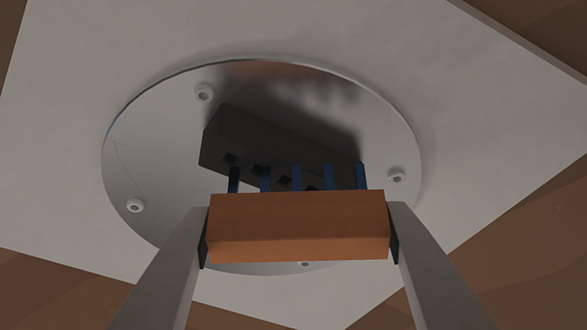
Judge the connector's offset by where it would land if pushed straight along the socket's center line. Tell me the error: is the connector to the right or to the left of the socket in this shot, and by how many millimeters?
To the right, 3.1 millimeters
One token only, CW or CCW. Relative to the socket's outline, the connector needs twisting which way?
CW
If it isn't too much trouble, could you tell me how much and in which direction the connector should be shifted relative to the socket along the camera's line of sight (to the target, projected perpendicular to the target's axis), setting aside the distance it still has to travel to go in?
5.0 mm away from the camera
